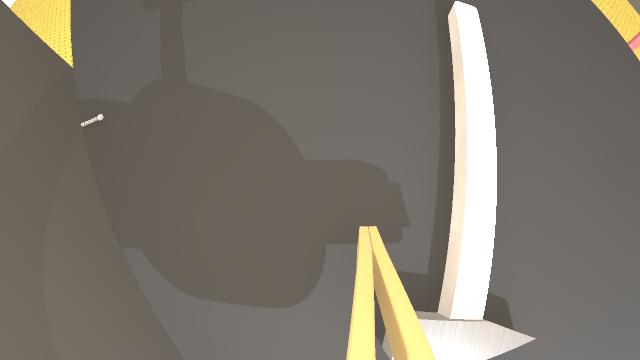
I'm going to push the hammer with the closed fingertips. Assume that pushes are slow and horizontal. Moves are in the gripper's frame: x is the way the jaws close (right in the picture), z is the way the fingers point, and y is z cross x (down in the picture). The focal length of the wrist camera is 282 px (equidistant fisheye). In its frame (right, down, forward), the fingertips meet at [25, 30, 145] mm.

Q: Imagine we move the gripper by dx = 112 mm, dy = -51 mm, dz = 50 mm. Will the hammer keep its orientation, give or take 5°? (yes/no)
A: no

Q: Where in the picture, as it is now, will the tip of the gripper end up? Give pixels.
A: [515, 124]

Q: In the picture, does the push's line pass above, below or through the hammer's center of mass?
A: Above it
